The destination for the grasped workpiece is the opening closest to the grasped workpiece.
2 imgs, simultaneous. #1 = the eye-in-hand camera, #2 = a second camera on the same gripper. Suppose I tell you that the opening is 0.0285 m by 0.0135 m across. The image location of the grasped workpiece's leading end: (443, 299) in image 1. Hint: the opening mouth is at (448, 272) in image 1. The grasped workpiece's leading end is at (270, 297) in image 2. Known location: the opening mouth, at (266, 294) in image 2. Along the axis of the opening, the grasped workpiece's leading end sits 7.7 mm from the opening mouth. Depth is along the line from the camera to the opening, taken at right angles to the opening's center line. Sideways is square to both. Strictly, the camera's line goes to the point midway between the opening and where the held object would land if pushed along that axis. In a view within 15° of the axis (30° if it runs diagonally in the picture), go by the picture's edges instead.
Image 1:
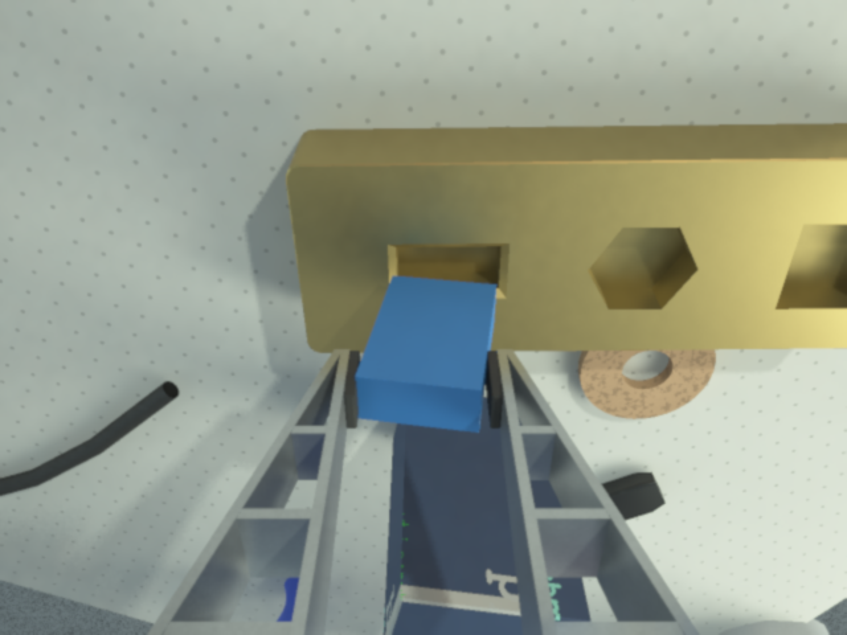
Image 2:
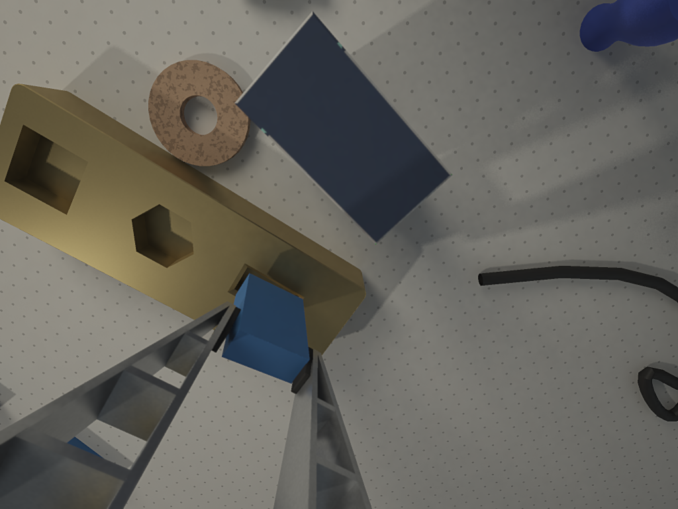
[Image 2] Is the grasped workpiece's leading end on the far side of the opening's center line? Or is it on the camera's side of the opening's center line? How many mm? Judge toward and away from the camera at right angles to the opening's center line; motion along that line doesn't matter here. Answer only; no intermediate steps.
camera's side, 4 mm
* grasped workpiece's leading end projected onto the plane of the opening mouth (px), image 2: (272, 289)
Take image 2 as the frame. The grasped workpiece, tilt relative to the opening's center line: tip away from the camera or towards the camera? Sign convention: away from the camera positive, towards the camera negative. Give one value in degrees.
-1
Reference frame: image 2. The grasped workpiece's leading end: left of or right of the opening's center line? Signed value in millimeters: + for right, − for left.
2
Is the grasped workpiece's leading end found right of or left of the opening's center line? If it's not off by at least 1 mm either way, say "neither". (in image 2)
right
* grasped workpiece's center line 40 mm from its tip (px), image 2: (266, 355)
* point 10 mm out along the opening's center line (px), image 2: (262, 304)
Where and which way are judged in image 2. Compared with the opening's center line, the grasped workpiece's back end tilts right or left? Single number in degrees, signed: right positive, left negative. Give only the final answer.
9
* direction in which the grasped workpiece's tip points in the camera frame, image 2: [-0.15, -0.40, 0.90]
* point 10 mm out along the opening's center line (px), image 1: (449, 292)
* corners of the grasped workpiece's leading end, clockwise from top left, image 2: (249, 273), (302, 299), (289, 319), (235, 294)
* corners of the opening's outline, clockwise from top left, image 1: (395, 251), (501, 249), (499, 292), (397, 293)
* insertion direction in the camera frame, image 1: [0.00, -0.58, 0.82]
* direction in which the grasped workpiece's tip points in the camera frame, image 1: [0.16, -0.58, 0.80]
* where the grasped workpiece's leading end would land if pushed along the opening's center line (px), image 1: (443, 284)
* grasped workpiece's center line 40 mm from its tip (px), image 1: (418, 400)
